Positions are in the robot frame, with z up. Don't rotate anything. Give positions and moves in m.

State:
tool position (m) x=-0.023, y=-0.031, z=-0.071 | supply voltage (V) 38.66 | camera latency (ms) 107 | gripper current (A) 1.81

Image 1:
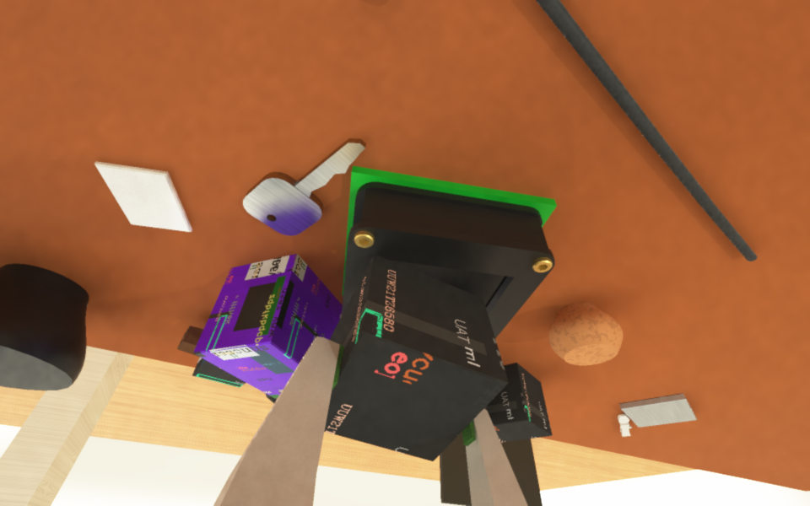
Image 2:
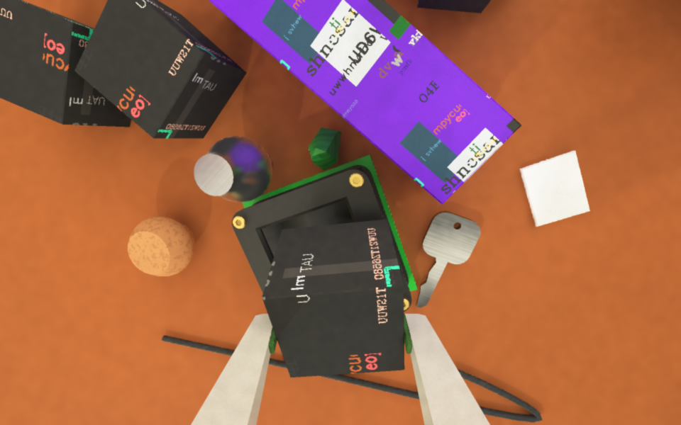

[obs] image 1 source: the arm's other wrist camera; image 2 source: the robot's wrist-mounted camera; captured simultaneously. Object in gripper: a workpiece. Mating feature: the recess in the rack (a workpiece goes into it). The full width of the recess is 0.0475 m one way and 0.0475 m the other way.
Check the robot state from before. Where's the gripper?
x=-0.023, y=-0.031, z=-0.071

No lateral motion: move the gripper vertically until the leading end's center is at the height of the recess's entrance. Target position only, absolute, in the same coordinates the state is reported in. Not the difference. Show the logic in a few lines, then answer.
Now at x=-0.023, y=-0.031, z=-0.071
Move by x=0.000, y=0.000, z=-0.010
x: -0.023 + 0.000 = -0.023
y: -0.031 + 0.000 = -0.031
z: -0.071 - 0.010 = -0.081
=> x=-0.023, y=-0.031, z=-0.081
